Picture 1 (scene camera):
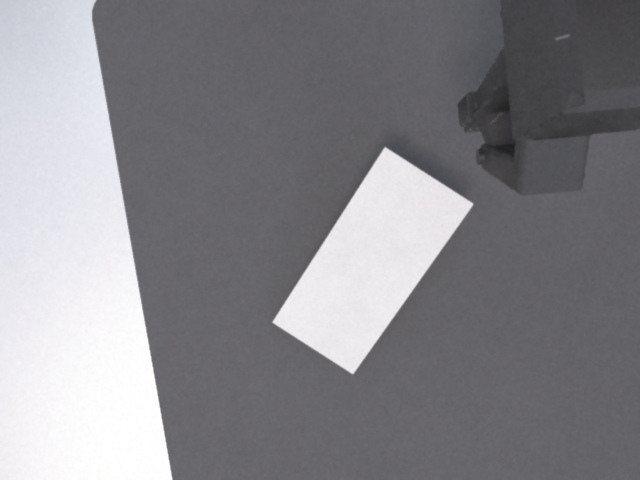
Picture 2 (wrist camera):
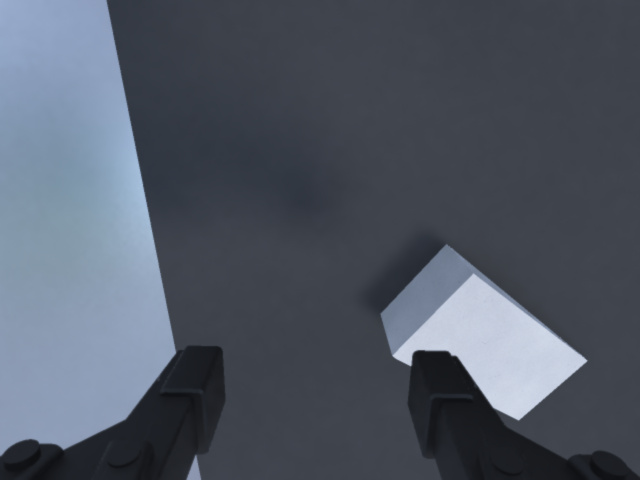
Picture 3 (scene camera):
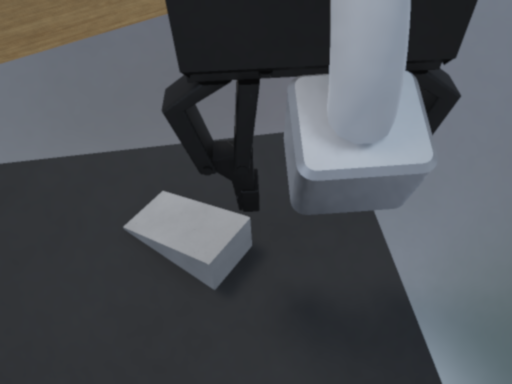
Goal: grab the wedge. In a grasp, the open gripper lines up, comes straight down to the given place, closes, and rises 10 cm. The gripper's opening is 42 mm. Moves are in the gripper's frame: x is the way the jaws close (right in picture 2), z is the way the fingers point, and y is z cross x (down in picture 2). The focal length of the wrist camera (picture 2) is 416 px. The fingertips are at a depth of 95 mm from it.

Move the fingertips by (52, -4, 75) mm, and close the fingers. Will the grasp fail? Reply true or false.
true
